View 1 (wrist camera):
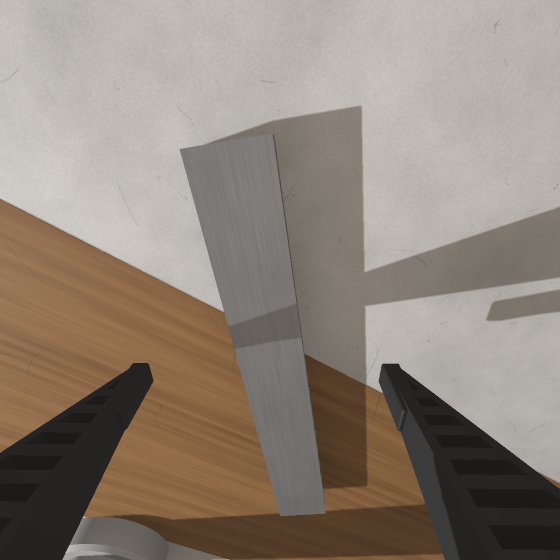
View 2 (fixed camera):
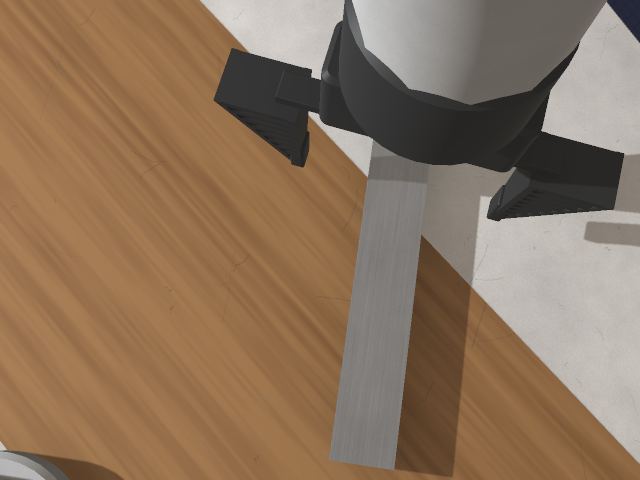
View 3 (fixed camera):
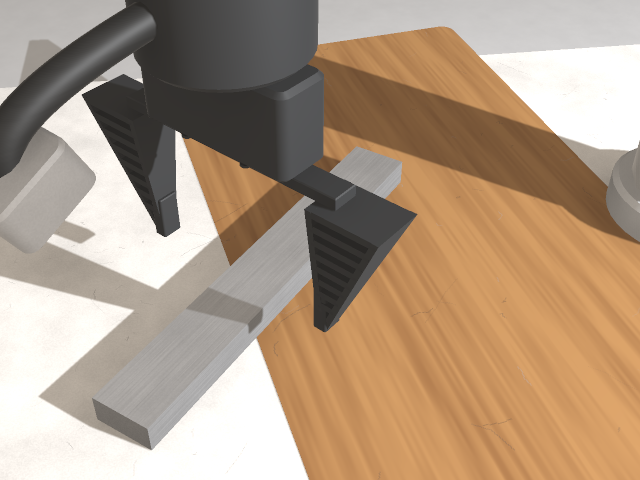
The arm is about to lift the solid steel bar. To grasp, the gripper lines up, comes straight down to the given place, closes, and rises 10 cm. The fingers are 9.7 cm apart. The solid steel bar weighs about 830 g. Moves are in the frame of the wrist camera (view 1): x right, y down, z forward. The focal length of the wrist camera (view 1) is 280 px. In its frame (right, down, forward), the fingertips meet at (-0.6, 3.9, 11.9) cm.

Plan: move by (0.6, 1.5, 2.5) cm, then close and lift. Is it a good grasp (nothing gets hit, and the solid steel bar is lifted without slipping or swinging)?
Yes

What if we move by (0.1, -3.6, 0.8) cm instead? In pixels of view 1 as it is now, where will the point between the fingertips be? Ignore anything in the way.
(268, 287)
